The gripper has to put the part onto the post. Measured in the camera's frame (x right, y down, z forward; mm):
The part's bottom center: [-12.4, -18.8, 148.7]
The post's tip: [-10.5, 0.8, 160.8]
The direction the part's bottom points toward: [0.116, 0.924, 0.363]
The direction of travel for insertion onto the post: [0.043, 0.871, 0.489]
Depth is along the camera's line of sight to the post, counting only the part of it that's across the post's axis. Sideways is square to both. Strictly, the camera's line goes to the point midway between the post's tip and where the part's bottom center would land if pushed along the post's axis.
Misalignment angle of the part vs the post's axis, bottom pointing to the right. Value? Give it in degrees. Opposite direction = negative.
+3.4

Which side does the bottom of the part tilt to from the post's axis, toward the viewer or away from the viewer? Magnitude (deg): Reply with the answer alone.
Toward, 8.2°

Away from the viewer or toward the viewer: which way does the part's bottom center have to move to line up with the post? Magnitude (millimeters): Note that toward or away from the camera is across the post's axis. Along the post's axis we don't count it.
Away, 1 mm

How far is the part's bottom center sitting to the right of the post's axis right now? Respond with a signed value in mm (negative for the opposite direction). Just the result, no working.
-1
